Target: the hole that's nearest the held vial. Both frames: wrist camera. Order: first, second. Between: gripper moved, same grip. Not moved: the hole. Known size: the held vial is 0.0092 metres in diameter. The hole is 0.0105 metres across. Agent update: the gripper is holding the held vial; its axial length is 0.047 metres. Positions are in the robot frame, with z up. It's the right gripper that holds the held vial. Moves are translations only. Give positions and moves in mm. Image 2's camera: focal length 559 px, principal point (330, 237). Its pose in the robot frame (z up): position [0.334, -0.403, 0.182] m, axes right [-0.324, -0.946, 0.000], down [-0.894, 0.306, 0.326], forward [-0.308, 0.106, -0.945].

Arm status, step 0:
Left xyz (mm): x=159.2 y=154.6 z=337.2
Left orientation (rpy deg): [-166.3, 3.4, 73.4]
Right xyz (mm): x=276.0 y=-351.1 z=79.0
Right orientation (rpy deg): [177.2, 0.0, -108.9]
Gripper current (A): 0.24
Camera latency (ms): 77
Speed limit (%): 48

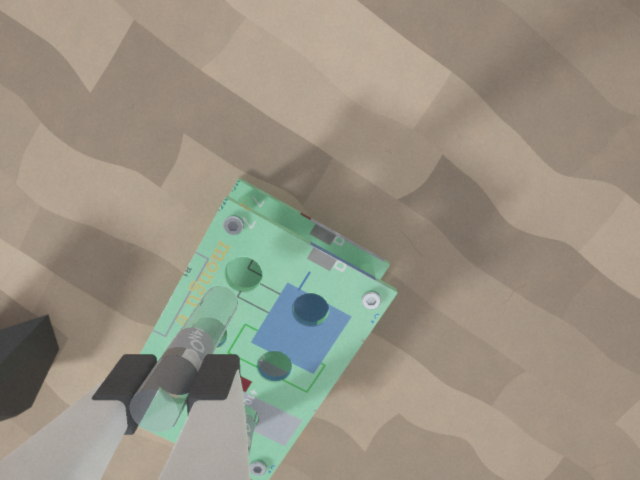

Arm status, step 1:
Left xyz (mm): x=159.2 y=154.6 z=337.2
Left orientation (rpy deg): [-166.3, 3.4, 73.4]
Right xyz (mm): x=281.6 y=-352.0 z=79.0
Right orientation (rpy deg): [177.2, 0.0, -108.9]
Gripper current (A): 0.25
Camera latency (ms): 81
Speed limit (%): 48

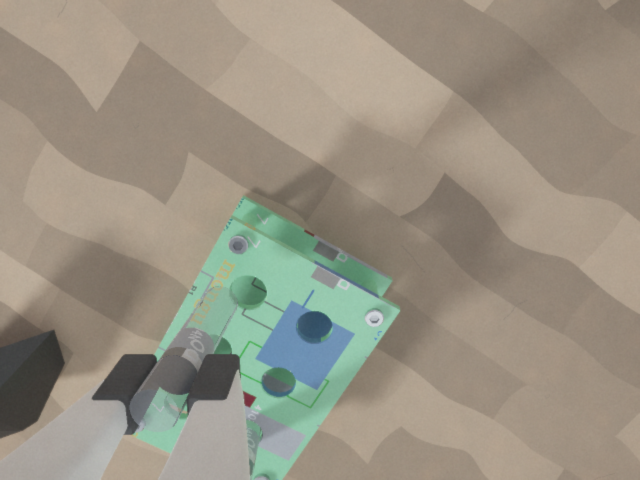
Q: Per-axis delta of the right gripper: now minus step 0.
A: x=5.6 y=-0.9 z=0.0
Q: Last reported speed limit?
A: 48%
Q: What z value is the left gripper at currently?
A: 337.2
